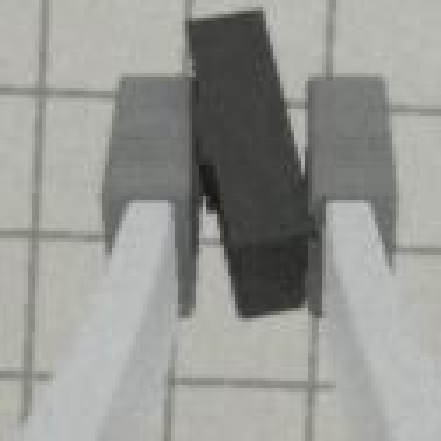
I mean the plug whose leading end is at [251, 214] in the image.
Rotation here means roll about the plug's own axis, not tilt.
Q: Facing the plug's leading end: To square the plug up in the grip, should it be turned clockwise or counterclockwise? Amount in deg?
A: 12 degrees counterclockwise
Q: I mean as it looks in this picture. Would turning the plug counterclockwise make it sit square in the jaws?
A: No
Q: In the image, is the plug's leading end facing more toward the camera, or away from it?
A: Away
